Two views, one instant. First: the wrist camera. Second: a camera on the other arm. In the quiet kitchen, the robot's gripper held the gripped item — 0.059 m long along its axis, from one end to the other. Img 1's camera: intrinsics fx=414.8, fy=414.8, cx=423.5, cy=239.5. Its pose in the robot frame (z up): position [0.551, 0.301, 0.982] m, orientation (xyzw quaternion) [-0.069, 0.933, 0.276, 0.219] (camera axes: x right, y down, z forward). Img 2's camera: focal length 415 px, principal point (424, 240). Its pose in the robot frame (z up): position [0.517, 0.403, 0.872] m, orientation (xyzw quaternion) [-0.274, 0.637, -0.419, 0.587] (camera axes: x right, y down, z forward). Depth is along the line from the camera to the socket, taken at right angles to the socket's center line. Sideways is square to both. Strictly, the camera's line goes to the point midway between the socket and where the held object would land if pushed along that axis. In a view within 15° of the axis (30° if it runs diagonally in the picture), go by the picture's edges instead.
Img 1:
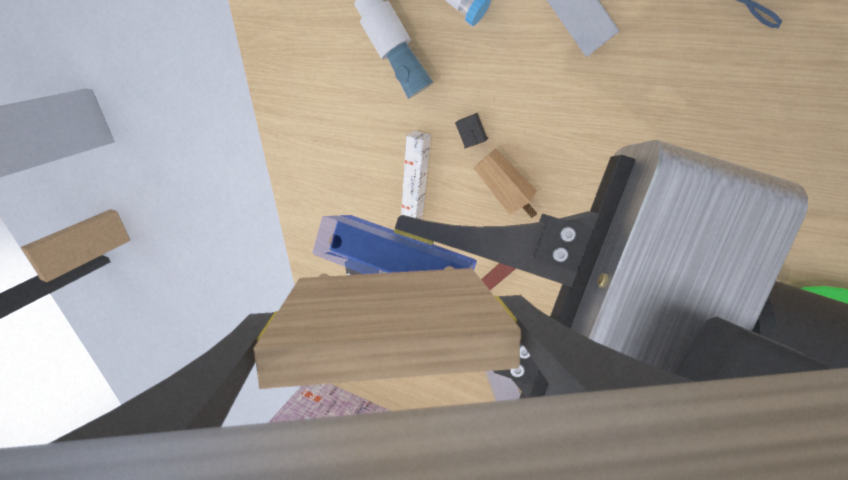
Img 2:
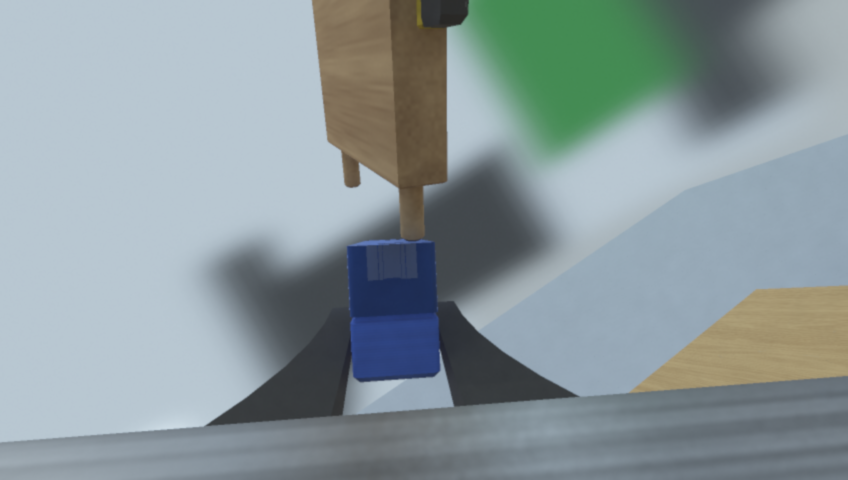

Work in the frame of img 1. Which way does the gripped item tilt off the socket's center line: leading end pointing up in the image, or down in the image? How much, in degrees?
Up, 15°
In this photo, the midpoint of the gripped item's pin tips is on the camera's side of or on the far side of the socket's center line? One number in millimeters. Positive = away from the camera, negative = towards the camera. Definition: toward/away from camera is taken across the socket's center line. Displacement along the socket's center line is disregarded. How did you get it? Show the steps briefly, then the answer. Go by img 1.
Img 1: leading end at (387, 275), socket at (386, 260)
Img 2: leading end at (377, 207), socket at (391, 241)
Let g be the gap along the axis, d the offset away from img 1's camera, and s the offset downward in img 1
s ≈ 4.9 mm
In img 1 it looks 1.5 mm out along the axis: 0.36 g + 0.93 d - 0.04 s = 1.5
In img 2 it looks 7.9 mm out along the axis: 1.0 g + 0.01 d - 0.01 s = 7.9
Solving: g = 8.0 mm, d = -1.3 mm
Answer: -1.3
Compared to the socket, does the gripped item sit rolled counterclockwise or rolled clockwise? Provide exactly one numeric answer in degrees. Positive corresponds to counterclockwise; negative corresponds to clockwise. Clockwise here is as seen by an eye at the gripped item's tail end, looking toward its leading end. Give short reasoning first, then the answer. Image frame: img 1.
Across its leading end, its midline runs from (317, 279) to (455, 271)
Matched to the socket, that would run from (319, 257) to (451, 293)
So it's rolled about 19° counterclockwise
Answer: 19
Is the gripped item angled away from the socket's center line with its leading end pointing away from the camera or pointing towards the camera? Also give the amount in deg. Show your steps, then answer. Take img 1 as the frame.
Leading end at (387, 275)
50 mm back along its center line: (391, 340)
If it were straight, that would be at (311, 312)
The difference has a component of 54.1 px towards the camera
At about 4.05 px/mm, that's 54.1 / 4.05 = 13.4 mm
Its tail end leans asin(13.4 / 50) = 16° that way, so its leading end points away from the camera
Answer: Away, 16°
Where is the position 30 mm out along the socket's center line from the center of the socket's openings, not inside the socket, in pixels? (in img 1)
(351, 274)
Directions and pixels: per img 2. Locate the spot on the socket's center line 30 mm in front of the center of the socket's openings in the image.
(385, 116)
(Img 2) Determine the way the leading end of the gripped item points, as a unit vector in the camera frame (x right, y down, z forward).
[0.02, 0.92, 0.38]
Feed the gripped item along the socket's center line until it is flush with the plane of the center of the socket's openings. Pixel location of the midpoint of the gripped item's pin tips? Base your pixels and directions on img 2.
(378, 242)
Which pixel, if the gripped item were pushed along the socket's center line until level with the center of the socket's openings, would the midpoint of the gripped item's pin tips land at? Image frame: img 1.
(395, 272)
